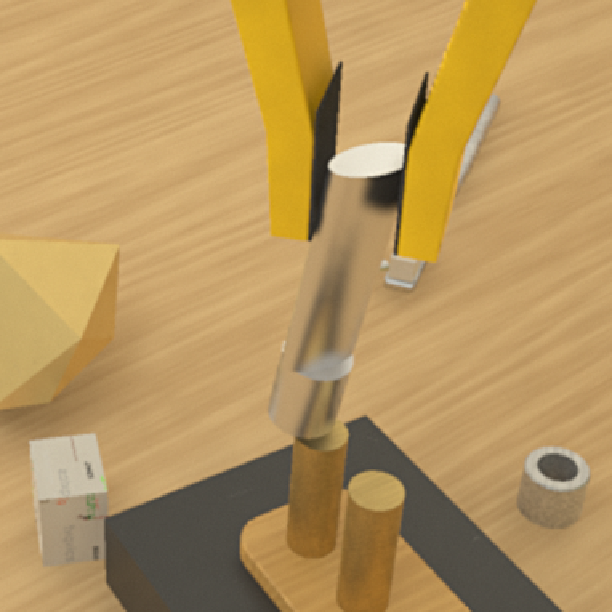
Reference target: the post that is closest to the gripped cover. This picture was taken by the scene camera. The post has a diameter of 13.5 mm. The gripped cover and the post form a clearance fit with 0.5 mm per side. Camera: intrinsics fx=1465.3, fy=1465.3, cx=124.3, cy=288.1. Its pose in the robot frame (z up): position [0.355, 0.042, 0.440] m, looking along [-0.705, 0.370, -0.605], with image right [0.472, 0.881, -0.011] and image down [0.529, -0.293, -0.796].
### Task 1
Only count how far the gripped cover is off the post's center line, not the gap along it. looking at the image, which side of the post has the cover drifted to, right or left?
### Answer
left
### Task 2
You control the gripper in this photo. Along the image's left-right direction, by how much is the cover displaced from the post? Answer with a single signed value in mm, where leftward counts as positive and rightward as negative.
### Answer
+5.4 mm
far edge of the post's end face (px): [322, 414]
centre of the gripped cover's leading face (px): [301, 413]
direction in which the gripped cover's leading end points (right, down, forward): [-0.11, 0.73, 0.67]
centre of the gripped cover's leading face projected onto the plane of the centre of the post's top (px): [300, 422]
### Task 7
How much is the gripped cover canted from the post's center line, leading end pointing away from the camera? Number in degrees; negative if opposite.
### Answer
4
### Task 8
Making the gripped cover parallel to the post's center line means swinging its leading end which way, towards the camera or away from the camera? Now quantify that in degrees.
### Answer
towards, 4 degrees
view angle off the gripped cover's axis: 44 degrees
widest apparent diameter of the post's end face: 54 px
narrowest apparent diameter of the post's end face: 36 px
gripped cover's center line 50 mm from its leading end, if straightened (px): [314, 253]
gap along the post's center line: 3.2 mm
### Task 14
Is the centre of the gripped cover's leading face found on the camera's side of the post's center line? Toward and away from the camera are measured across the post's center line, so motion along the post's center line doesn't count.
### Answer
no
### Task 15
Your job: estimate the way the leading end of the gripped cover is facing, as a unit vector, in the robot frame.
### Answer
[-0.14, -0.06, -0.99]
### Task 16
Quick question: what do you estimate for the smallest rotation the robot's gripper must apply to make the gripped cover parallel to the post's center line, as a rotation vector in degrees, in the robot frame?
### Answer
[3, -8, 0]
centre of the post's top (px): [321, 432]
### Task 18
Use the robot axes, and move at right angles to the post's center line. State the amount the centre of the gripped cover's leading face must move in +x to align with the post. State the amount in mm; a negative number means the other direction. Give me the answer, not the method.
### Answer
5.7
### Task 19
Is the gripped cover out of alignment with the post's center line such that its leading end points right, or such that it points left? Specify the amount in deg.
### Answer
left, 8 degrees
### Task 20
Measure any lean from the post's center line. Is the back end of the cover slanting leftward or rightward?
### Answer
It slants rightward.
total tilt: 9 degrees
